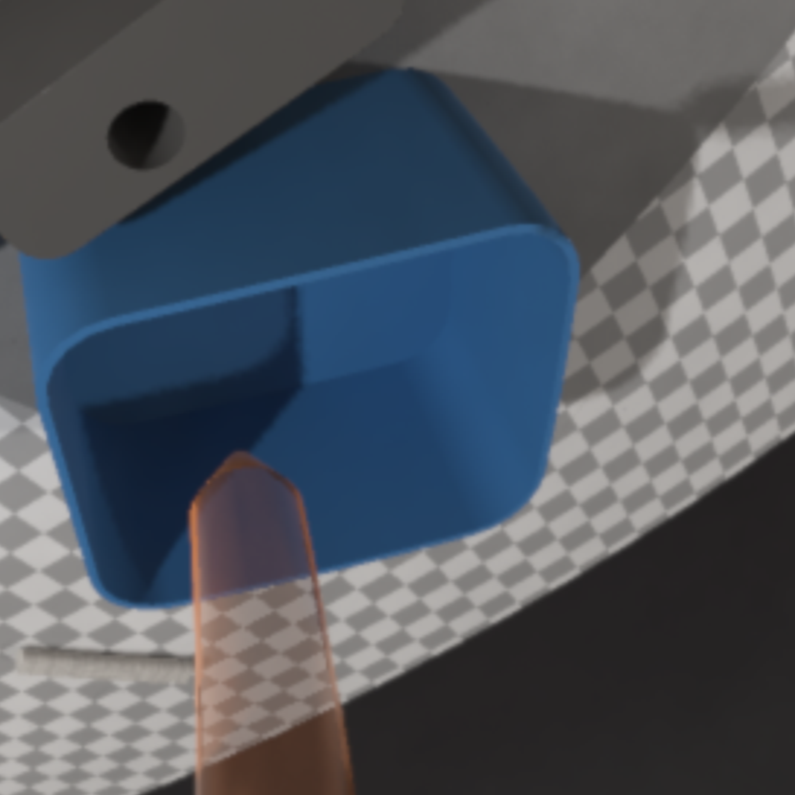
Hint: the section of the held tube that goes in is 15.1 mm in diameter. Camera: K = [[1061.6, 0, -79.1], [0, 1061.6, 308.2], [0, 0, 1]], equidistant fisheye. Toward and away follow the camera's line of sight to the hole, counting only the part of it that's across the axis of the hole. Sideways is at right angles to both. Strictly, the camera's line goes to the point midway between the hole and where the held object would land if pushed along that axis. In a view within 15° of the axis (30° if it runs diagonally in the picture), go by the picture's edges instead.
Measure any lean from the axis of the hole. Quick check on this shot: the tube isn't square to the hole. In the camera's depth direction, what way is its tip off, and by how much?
Away from the camera, 19°
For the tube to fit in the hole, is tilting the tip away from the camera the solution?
No
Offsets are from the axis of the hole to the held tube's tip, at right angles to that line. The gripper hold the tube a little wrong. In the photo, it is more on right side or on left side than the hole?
Left side
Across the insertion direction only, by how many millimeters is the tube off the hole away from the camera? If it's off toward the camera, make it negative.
+3.5 mm
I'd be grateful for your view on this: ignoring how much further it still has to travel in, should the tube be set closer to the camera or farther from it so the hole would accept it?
closer
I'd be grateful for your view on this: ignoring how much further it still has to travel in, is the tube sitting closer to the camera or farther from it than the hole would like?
farther
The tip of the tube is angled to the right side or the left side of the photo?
It is angled to the right side.
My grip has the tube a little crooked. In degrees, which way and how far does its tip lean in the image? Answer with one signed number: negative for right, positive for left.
-4°
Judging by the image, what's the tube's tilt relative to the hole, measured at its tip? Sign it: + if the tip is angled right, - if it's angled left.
4°
